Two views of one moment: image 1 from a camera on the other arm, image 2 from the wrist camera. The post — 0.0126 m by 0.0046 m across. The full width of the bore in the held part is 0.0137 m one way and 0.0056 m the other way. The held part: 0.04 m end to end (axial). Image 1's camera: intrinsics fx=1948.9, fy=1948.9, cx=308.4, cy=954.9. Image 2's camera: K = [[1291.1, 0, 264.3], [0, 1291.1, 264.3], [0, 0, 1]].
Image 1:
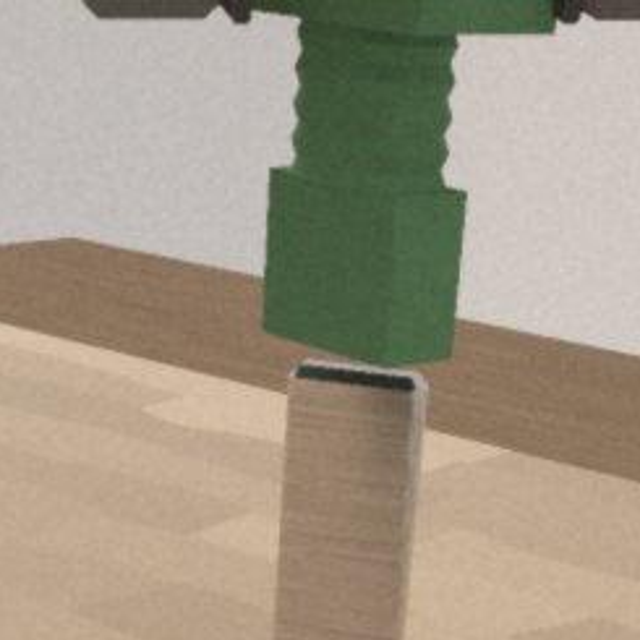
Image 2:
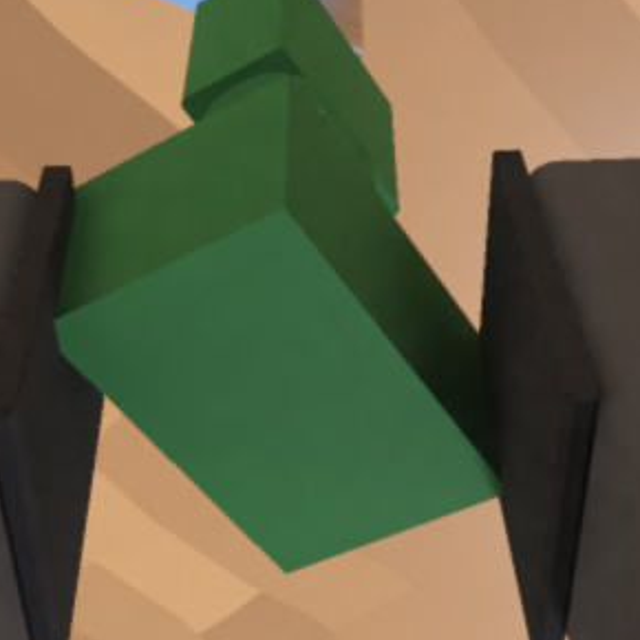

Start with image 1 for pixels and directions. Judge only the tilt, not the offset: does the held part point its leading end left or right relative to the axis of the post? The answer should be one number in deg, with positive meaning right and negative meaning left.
0.3
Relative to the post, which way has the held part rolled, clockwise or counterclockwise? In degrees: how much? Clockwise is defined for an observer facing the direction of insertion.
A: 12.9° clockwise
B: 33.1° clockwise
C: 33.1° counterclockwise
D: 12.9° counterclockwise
B
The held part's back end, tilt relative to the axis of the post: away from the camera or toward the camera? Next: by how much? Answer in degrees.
Toward, 1.2°
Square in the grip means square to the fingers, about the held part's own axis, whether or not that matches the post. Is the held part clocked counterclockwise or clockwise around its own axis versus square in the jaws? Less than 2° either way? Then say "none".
Counterclockwise
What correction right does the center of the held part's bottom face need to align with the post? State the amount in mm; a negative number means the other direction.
1
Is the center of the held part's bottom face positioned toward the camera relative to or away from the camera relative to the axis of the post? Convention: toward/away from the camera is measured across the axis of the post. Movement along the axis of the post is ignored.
Toward
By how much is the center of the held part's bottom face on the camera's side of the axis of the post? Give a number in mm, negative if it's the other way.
1
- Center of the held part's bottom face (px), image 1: (355, 345)
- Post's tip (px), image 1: (359, 368)
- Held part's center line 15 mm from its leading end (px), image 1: (367, 169)
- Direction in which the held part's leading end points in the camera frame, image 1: [-0.06, 0.87, 0.49]
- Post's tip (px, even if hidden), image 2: (288, 52)
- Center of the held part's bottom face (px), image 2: (296, 57)
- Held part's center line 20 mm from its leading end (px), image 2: (291, 207)
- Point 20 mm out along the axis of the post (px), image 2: (279, 201)
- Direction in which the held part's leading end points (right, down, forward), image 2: [0.04, -0.64, 0.76]
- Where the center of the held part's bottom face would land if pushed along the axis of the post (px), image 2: (297, 43)
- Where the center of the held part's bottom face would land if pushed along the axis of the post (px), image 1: (353, 369)
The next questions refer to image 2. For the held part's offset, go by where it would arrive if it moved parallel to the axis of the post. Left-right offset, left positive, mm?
-1 mm
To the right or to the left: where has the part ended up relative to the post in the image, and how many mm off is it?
To the right, 1 mm
